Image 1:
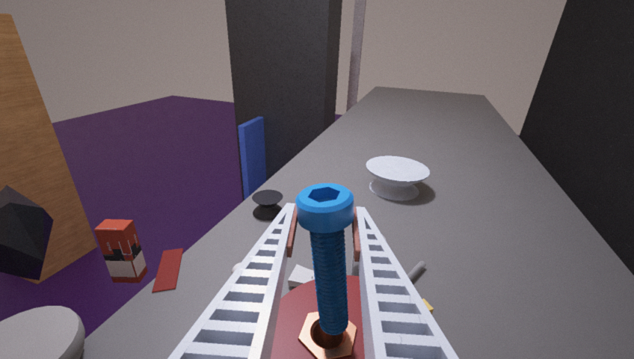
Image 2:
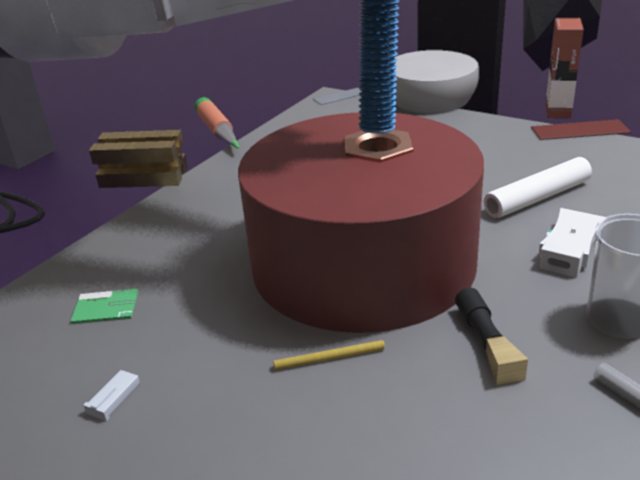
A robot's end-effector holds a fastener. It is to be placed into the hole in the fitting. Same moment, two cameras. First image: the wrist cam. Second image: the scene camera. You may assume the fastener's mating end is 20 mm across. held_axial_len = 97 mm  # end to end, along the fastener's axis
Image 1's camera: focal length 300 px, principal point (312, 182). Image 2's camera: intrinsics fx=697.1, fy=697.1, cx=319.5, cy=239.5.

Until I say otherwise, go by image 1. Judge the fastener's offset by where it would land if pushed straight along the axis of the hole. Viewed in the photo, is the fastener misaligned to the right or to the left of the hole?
Right
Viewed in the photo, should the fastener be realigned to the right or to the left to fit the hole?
Left
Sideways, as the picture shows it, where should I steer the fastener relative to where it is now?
Further left
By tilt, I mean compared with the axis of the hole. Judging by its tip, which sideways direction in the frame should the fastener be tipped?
Left
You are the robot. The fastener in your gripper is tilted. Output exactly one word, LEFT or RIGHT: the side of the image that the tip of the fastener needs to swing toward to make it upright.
LEFT
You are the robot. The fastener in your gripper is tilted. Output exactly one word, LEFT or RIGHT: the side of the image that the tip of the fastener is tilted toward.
RIGHT
